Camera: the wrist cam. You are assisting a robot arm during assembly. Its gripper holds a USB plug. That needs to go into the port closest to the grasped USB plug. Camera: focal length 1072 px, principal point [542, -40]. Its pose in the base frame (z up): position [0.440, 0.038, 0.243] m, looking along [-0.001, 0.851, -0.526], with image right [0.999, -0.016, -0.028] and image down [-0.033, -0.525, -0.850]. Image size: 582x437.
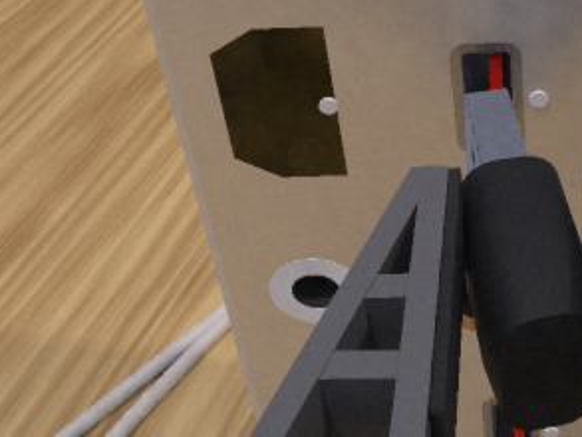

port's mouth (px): [488, 99]
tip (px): [486, 135]
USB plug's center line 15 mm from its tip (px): [514, 241]
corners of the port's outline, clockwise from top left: [460, 52], [510, 51], [515, 143], [468, 144]
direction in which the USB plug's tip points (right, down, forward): [-0.21, -0.51, 0.83]
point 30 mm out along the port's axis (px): [479, 327]
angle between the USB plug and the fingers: 11 degrees
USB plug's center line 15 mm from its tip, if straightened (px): [482, 245]
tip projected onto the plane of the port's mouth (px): [488, 99]
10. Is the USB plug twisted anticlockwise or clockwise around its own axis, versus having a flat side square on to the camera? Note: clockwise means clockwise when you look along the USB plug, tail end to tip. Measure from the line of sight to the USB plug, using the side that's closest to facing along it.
clockwise
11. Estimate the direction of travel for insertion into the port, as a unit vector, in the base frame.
[0.00, 1.00, 0.00]
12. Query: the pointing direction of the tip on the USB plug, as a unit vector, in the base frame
[-0.20, 0.98, 0.00]
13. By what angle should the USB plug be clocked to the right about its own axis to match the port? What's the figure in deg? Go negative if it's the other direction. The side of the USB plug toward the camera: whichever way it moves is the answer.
-2
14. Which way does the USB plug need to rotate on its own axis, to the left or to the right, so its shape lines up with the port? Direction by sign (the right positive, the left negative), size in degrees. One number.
-2
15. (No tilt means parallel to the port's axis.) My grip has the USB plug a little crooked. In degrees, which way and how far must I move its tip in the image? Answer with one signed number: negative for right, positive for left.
-11°
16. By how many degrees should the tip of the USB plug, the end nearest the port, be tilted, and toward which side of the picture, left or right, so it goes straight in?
11° to the right
